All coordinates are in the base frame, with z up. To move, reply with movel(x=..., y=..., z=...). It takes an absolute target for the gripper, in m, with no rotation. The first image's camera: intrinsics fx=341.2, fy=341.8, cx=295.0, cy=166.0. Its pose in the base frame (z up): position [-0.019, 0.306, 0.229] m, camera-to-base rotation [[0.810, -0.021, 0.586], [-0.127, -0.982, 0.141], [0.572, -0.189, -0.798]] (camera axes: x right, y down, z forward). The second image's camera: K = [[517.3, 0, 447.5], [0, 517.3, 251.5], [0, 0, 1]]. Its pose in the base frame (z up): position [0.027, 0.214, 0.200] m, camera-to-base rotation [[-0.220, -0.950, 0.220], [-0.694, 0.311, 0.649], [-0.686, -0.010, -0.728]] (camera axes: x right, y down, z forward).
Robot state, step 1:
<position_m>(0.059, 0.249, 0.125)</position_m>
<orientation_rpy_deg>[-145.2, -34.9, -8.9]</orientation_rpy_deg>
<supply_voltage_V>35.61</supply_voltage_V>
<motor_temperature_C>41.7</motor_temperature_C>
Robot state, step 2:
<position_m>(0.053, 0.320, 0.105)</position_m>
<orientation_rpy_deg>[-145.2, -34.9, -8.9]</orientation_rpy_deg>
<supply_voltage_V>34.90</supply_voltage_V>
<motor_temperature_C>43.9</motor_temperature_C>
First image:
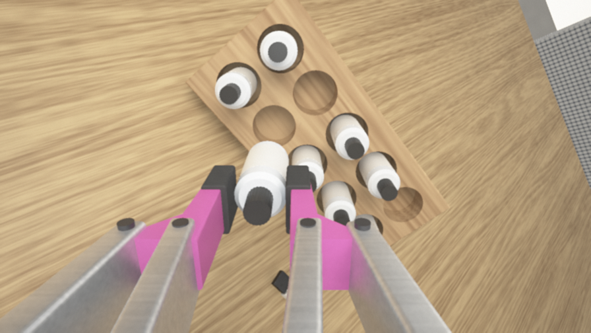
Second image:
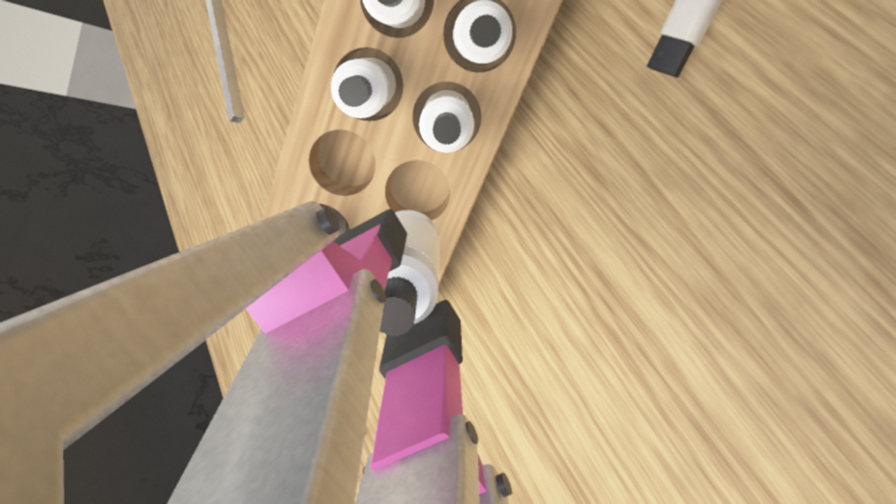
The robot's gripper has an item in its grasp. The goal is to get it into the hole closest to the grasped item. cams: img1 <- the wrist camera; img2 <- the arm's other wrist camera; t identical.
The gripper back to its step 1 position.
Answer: movel(x=0.059, y=0.249, z=0.125)
